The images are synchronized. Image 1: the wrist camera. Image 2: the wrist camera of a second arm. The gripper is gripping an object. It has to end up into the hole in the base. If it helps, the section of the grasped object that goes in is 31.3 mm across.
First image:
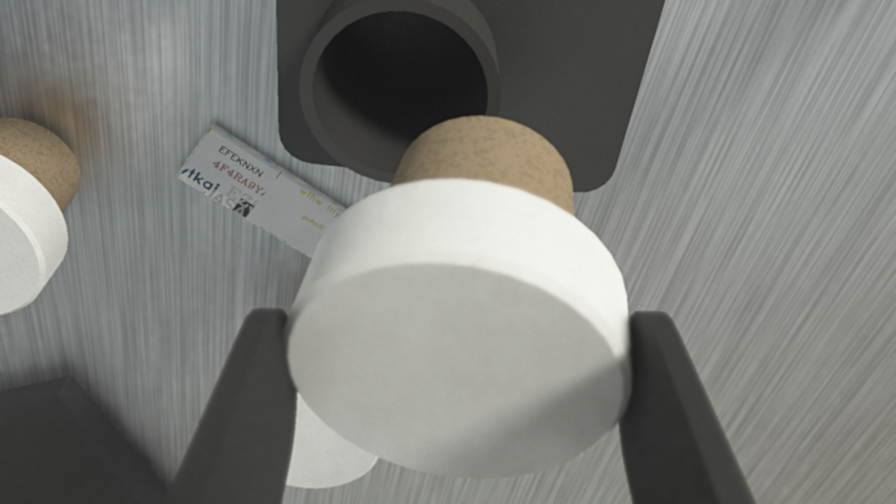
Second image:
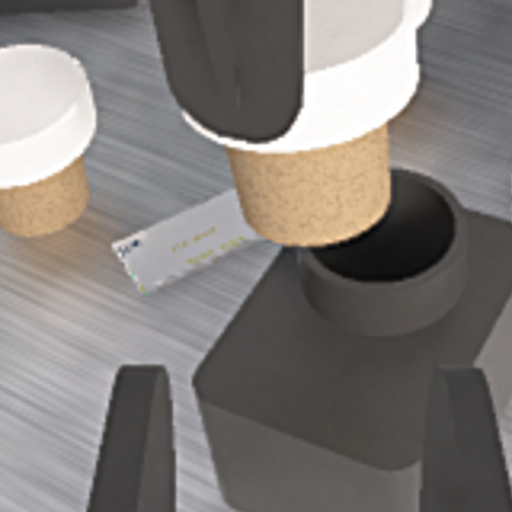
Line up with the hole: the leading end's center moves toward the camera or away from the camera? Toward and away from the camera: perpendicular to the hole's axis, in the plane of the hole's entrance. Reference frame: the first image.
Toward
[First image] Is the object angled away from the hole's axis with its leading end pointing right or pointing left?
Right
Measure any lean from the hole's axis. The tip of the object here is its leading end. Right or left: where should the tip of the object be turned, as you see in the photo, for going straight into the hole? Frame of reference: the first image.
left
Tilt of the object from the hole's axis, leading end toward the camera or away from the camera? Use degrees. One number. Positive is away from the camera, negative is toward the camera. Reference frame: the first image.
-5
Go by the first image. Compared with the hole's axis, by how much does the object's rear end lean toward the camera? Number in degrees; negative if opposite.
-5
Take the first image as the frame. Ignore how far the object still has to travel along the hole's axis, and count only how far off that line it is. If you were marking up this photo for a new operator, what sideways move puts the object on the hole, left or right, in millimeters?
Left, 15.0 mm
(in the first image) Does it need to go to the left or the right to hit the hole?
left
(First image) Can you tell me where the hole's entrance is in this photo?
(400, 98)
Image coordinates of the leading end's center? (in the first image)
(483, 192)
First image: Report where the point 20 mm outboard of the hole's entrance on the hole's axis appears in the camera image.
(392, 151)
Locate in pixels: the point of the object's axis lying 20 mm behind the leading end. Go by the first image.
(469, 275)
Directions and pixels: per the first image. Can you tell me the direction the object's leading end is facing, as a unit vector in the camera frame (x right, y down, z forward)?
[0.13, -0.66, 0.74]
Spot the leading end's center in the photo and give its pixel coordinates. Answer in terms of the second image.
(315, 199)
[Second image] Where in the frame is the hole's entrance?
(380, 227)
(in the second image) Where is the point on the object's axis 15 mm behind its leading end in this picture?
(306, 135)
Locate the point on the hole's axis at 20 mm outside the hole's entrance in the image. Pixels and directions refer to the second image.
(376, 158)
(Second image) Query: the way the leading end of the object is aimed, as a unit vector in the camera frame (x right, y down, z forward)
[0.14, 0.77, 0.62]
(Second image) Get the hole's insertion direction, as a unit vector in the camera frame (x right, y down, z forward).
[0.10, 0.67, 0.73]
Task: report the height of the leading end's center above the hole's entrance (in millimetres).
20.5
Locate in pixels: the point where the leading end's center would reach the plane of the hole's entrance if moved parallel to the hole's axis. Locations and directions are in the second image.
(324, 269)
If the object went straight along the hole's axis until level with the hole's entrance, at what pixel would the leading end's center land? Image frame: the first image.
(480, 134)
